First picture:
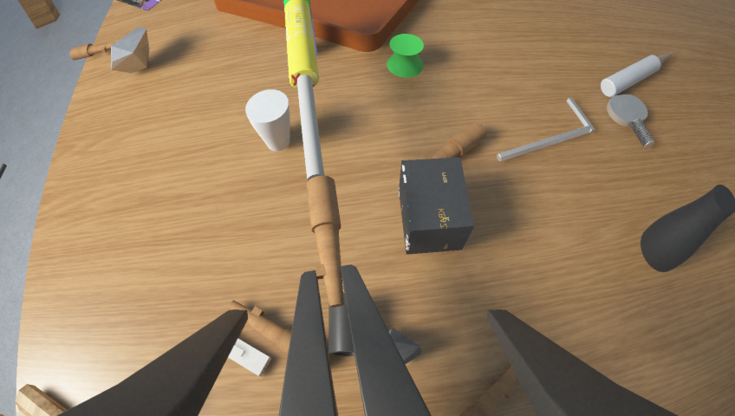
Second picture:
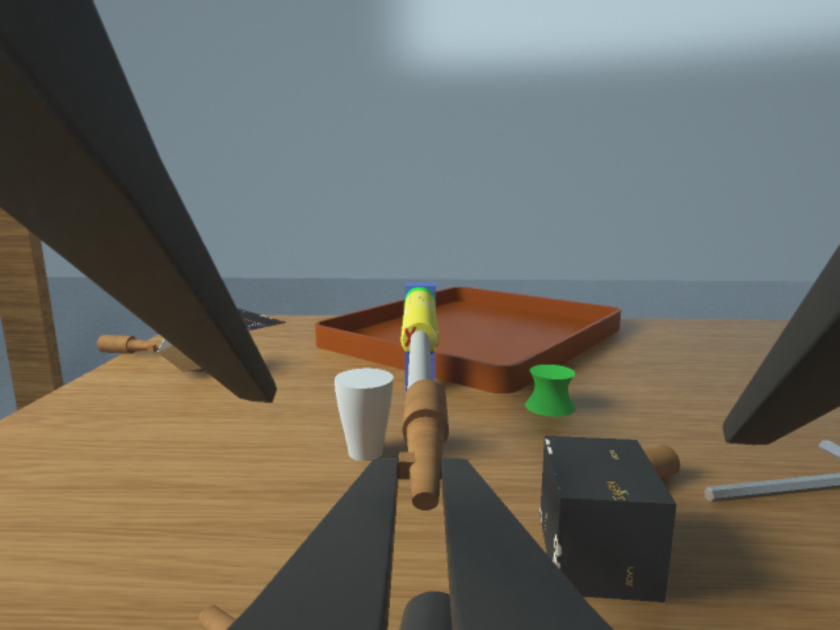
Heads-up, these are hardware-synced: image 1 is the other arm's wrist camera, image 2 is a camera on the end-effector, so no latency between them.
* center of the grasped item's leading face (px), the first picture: (320, 182)
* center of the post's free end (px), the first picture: (316, 179)
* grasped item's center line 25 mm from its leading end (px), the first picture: (327, 235)
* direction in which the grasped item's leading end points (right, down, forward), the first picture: [-0.16, -0.89, 0.44]
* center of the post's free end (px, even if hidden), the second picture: (419, 395)
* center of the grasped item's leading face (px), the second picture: (425, 398)
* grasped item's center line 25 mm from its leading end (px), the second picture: (425, 436)
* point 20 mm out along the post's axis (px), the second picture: (419, 422)
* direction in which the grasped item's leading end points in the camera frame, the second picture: [0.01, -0.25, 0.97]
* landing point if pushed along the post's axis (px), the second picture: (425, 395)
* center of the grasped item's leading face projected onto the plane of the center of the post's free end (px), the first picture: (320, 178)
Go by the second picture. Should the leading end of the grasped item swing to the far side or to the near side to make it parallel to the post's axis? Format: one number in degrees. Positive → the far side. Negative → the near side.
1
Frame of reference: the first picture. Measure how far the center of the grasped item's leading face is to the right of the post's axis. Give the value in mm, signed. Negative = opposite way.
1.8
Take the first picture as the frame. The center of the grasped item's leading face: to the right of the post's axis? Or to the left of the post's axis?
right
